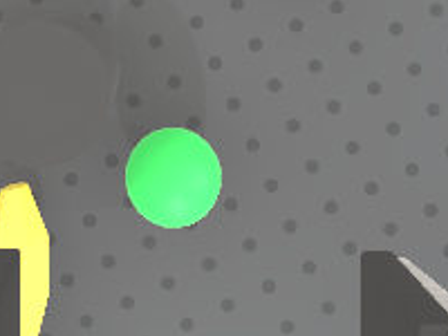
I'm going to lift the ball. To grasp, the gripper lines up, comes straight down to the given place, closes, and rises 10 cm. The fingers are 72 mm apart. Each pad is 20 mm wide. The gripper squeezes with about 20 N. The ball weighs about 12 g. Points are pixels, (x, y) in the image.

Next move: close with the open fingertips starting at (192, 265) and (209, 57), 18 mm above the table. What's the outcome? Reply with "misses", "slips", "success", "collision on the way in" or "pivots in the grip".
success
